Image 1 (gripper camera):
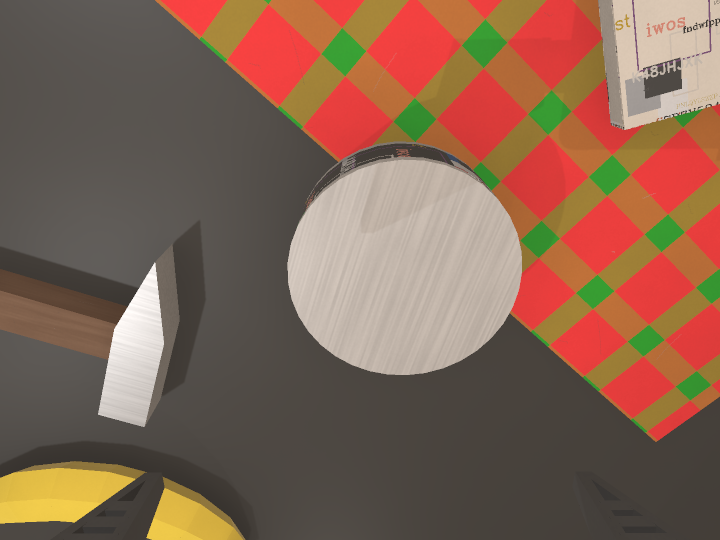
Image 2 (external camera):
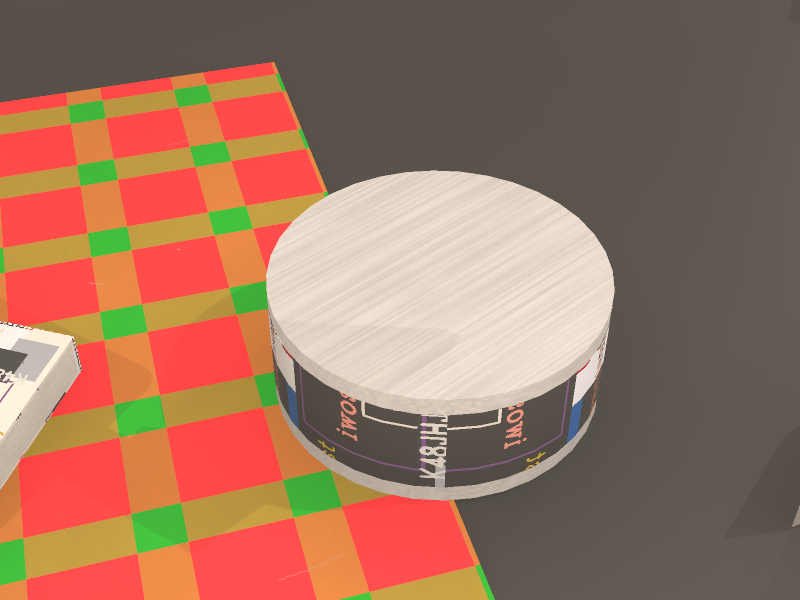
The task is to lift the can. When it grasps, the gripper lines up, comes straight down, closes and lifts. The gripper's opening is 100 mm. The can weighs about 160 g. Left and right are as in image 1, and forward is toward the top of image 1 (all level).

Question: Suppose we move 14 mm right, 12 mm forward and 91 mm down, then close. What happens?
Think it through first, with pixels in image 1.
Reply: Open fingertips: (275, 282) and (532, 281)
Their height above the table: 23 mm
Way in: clear.
The fingers overlap it by 12 mm from their tips.
Width at the pads: 83 mm
Once gripped, the pads press on it about 5° from head-on.
Weight: about 160 g
Center of mass: (401, 258), 8 mm horizontally from the middle of where it's gripped
The pads can hold that.
Answer: It's held firmly, and lifts cleanly.
